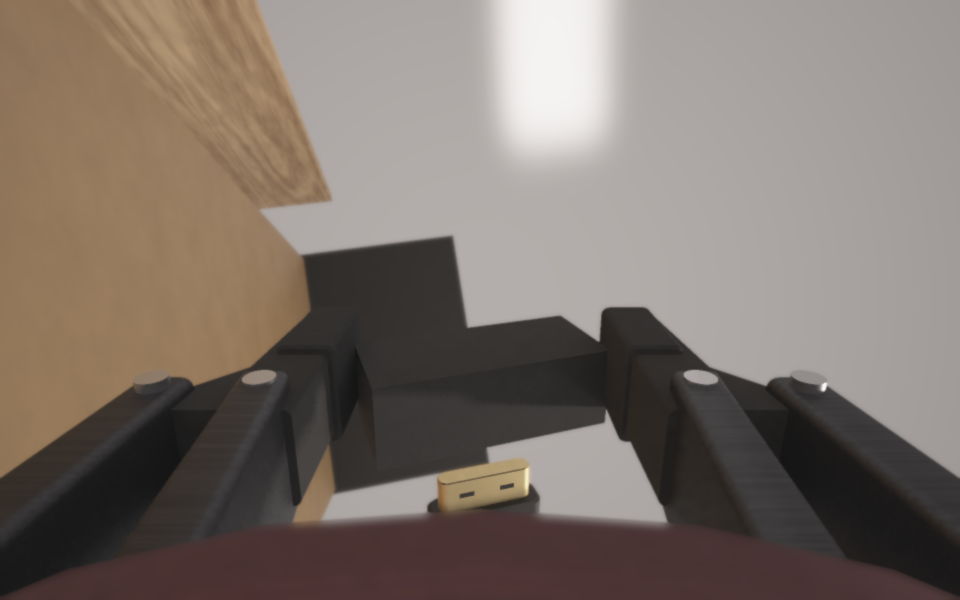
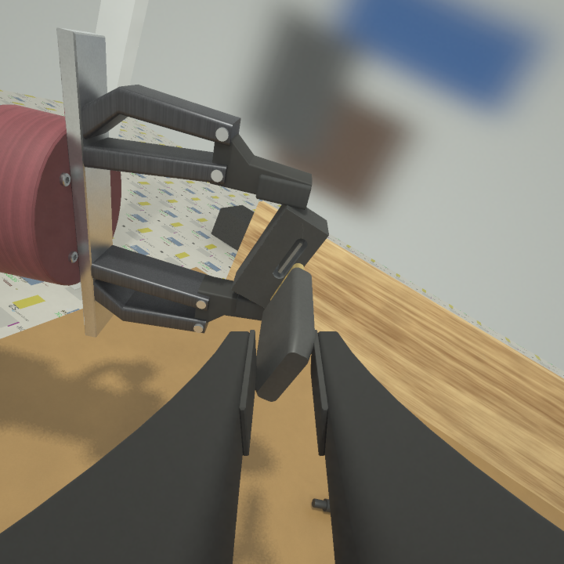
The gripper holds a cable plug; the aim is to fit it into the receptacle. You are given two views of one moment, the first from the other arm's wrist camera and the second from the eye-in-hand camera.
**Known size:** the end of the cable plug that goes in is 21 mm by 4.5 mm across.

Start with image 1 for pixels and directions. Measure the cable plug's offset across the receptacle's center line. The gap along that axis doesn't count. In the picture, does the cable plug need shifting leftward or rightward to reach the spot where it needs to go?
It needs shifting rightward.

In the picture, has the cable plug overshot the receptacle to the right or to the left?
It has overshot to the left.

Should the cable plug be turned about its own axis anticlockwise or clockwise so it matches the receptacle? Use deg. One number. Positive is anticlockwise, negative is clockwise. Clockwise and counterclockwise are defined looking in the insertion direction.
-3

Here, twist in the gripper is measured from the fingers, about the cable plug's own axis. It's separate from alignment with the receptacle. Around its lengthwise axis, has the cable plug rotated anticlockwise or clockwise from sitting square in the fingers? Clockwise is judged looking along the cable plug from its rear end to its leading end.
clockwise
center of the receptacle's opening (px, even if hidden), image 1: (496, 407)
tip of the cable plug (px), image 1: (483, 470)
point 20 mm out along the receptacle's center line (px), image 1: (495, 486)
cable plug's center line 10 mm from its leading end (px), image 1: (484, 507)
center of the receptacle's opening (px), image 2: (289, 259)
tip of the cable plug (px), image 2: (287, 284)
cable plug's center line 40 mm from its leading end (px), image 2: (282, 356)
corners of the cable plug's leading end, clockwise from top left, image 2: (295, 261), (306, 266), (278, 305), (269, 300)
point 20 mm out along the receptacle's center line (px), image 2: (288, 284)
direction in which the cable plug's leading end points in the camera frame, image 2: [0.04, -0.52, 0.85]
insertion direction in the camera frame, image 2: [0.05, -0.52, 0.85]
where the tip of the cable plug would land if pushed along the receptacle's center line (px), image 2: (288, 264)
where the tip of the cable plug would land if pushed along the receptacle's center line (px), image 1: (484, 407)

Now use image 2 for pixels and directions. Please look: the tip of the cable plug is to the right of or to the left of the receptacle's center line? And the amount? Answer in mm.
left, 1 mm

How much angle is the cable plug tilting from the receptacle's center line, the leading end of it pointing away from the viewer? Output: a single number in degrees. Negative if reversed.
1
